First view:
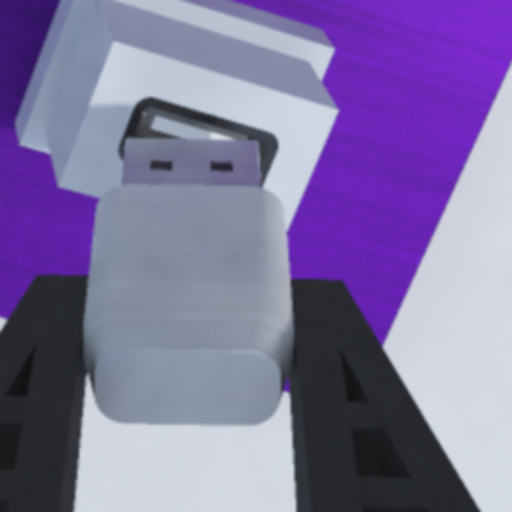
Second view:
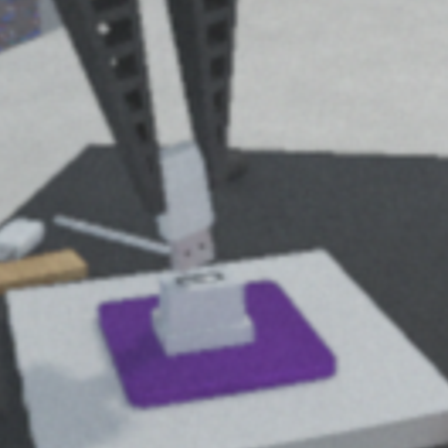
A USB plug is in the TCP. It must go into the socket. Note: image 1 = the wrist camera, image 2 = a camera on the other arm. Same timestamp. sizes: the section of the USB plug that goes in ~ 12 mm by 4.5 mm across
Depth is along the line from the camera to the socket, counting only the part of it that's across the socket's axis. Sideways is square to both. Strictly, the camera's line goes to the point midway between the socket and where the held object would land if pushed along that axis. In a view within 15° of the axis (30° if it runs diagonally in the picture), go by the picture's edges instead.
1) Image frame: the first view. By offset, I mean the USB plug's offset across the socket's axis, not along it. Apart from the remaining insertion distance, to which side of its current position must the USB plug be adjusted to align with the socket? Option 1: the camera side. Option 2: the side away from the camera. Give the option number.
2
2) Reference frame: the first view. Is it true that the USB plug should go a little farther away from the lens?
Yes
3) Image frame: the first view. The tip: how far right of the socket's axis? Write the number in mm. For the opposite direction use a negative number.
-1.0
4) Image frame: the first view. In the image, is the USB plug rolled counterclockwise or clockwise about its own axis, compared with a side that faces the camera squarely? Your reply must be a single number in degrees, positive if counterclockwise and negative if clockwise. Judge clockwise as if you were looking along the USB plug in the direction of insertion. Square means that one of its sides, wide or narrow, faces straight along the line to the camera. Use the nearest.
0
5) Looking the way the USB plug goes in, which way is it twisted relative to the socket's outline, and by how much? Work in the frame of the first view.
Counterclockwise, 20°
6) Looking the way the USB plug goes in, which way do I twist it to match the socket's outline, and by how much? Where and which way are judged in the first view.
Clockwise, 20°
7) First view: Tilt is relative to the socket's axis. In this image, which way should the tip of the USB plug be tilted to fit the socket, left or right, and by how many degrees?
Left, 10 degrees
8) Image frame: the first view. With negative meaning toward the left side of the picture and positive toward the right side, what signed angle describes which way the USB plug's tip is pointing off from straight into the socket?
+10°
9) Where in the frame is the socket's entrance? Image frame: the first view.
x=199, y=148
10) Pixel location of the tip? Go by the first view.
x=191, y=160
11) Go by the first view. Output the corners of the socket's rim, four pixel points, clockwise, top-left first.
x=145, y=105, x=270, y=142, x=250, y=189, x=127, y=153
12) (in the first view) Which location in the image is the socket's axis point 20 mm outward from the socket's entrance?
x=237, y=241
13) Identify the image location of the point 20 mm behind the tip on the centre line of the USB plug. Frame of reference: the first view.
x=189, y=269
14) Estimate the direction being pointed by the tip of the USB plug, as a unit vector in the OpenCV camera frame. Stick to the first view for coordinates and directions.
[0.01, -0.43, 0.90]
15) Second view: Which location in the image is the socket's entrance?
x=199, y=278
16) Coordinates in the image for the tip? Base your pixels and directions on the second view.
x=193, y=263
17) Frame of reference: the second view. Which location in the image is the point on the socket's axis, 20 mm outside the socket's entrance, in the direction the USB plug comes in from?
x=197, y=215
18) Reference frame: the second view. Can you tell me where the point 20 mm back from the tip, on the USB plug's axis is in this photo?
x=182, y=204
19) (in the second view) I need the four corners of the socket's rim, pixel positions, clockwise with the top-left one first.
x=177, y=278, x=218, y=272, x=222, y=279, x=181, y=284
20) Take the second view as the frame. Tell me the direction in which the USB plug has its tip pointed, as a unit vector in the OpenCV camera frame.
[0.13, 0.91, 0.40]
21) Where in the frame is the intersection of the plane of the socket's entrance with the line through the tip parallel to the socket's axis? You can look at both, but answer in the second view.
x=194, y=278
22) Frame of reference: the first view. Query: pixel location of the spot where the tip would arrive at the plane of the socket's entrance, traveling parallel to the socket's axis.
x=183, y=139
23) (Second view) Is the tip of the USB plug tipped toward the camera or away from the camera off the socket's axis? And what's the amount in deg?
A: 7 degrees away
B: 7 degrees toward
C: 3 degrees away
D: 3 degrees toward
A
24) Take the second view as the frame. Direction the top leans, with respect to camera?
Toward the camera.
